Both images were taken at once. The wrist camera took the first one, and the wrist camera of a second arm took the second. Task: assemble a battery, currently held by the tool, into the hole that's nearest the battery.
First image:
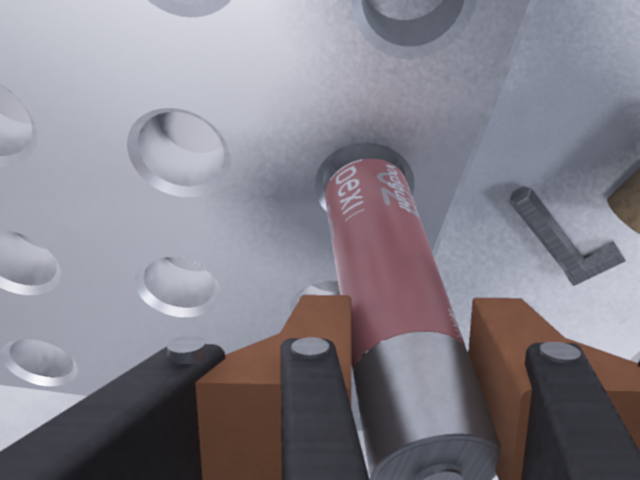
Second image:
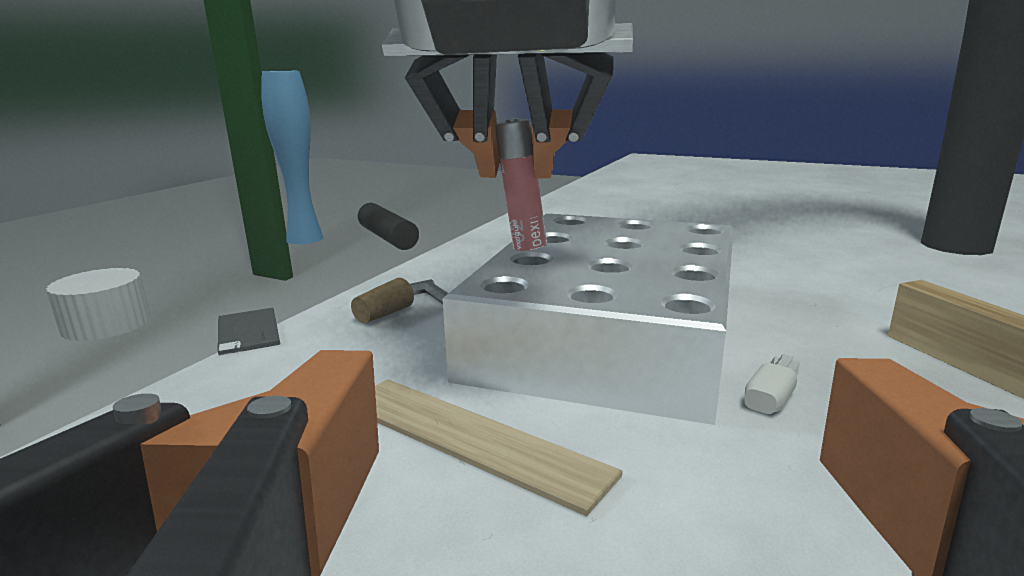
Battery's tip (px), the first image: (366, 193)
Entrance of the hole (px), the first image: (364, 186)
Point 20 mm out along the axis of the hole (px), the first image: (365, 240)
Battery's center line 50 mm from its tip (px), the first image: (414, 381)
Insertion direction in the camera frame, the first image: [0.03, -0.64, 0.77]
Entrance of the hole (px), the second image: (531, 258)
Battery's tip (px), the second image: (530, 246)
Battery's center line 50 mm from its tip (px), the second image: (516, 151)
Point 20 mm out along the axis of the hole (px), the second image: (531, 222)
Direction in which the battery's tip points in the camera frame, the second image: [0.15, 0.93, 0.34]
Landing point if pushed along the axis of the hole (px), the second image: (530, 260)
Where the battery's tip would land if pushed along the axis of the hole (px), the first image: (365, 173)
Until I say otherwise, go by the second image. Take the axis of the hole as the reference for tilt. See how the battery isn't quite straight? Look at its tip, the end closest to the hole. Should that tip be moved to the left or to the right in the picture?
Left
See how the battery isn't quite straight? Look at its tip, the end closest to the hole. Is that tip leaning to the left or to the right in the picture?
Right
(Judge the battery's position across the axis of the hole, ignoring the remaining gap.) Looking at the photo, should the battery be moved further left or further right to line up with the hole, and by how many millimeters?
Further right, 0.6 mm
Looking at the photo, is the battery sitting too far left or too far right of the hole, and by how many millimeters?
Too far left, 0.6 mm
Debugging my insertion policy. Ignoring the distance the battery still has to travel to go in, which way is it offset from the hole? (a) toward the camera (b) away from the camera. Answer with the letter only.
a
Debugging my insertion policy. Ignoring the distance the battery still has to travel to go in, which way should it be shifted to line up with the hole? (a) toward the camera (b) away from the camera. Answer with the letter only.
b
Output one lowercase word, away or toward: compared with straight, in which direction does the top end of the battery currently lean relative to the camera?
away
